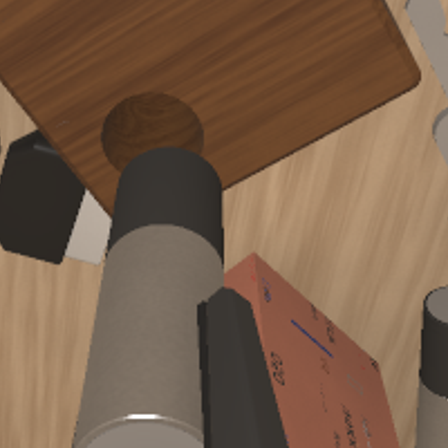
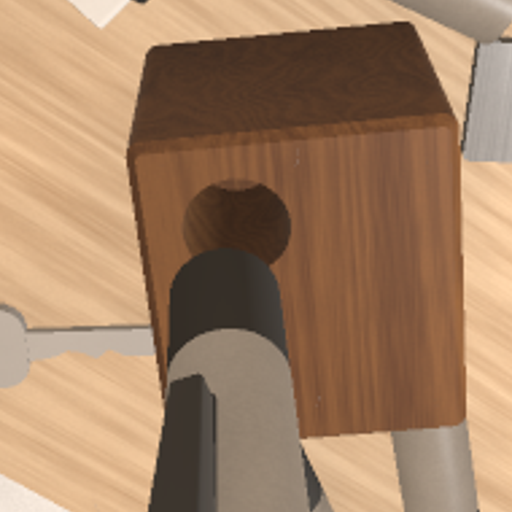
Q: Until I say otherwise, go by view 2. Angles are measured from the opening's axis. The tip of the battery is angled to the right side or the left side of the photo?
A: It is angled to the left side.

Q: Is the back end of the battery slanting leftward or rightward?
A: It slants rightward.

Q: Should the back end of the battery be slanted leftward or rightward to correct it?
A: It should be slanted leftward.

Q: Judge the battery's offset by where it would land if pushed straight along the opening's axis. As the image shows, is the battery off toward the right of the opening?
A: No

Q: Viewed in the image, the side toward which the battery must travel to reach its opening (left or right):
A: Right

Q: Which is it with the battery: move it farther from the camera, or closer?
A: Move it closer to the camera, 3 mm.

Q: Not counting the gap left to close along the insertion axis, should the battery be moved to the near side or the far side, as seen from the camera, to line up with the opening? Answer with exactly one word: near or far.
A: near

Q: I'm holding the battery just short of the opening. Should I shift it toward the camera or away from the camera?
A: I should shift it toward the camera.
